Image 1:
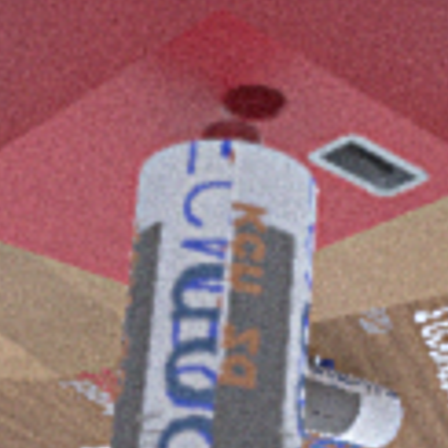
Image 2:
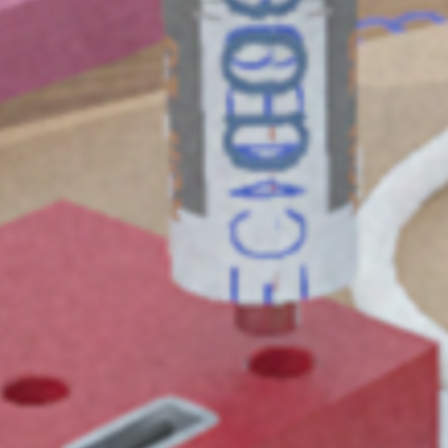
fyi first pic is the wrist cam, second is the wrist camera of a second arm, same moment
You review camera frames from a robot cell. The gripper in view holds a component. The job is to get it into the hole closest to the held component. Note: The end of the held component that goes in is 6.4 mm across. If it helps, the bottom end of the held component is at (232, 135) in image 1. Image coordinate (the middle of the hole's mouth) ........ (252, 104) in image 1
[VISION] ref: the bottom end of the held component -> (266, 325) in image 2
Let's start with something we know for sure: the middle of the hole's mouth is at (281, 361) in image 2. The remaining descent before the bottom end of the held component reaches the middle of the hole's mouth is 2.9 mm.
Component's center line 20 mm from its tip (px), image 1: (217, 314)
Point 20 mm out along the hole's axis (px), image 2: (277, 173)
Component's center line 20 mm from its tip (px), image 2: (262, 129)
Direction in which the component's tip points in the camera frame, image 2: [0.02, 0.94, 0.33]
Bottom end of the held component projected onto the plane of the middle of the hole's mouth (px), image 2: (267, 352)
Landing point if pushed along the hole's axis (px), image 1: (232, 110)

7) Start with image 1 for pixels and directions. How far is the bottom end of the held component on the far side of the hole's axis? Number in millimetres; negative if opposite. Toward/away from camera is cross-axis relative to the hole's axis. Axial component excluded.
+1

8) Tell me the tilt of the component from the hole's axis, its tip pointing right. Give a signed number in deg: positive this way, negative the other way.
+5
